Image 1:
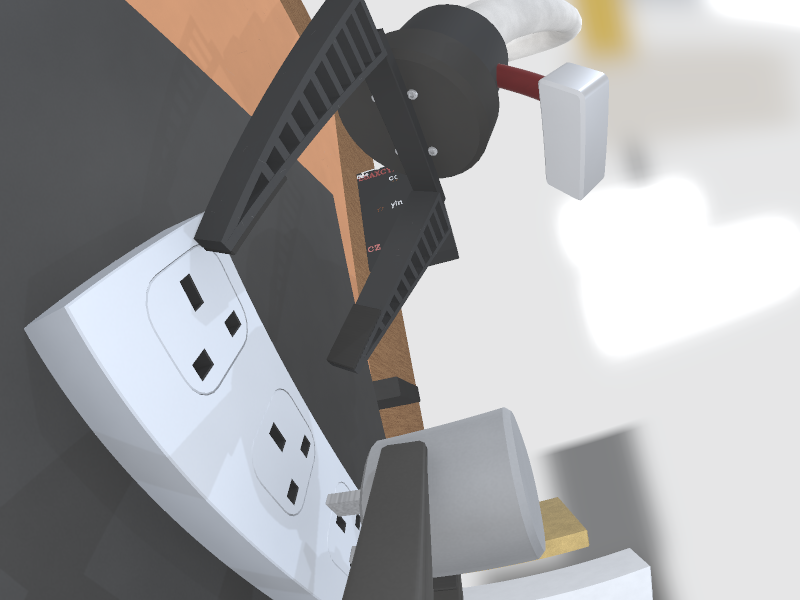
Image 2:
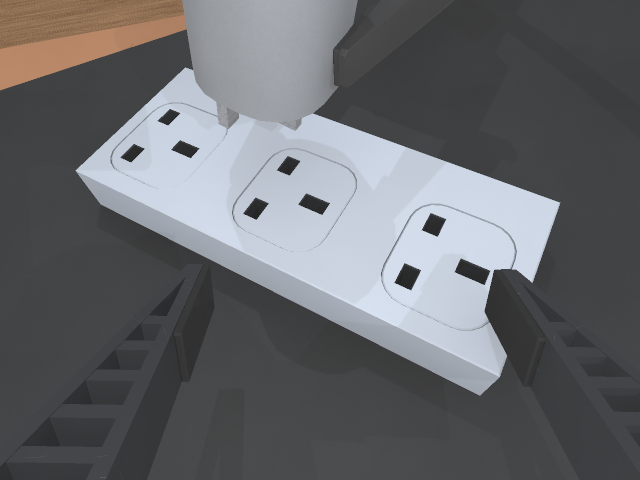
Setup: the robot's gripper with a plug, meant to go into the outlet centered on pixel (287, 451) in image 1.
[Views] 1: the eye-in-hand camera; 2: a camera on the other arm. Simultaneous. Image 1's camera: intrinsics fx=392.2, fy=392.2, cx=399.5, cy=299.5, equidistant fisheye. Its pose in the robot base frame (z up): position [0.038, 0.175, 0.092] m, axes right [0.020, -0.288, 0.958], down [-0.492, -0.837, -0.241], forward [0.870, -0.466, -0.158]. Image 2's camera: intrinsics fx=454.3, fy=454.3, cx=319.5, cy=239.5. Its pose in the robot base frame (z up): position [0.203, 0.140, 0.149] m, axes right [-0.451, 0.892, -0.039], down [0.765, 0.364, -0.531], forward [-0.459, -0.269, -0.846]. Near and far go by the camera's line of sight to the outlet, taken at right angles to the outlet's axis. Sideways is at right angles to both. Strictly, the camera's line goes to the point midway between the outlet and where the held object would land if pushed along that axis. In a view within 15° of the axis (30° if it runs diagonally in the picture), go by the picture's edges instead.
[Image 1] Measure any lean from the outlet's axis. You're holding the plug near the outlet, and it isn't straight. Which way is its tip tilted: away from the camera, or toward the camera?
away

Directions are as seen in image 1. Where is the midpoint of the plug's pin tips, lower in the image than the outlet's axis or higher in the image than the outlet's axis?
lower

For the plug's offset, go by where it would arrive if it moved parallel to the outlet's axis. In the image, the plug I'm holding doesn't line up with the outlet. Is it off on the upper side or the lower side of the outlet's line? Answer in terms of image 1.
lower

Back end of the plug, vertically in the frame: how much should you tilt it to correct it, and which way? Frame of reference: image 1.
2.5°, down

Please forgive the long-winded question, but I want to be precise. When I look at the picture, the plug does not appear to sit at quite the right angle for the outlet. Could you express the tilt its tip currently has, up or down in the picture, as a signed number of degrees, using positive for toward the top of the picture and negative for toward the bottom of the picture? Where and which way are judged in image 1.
-2.5°

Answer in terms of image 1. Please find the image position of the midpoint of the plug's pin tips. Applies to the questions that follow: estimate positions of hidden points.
(343, 516)

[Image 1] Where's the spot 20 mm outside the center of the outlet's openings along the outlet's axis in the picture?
(339, 445)

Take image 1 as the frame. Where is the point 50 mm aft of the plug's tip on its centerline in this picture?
(489, 491)

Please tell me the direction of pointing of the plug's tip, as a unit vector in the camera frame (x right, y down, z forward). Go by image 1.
[-0.91, 0.33, 0.26]

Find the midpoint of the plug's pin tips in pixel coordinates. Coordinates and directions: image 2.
(270, 114)

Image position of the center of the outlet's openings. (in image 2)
(295, 196)

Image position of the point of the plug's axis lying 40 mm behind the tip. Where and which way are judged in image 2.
(271, 6)

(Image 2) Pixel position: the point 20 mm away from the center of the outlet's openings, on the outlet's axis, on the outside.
(290, 157)

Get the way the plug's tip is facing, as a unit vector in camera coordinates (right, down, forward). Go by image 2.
[-0.11, 0.51, 0.85]

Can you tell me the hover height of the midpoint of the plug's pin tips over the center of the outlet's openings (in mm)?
16 mm

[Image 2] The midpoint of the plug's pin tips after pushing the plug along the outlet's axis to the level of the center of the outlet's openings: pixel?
(275, 147)

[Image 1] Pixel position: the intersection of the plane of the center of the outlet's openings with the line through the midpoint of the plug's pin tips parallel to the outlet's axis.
(301, 519)
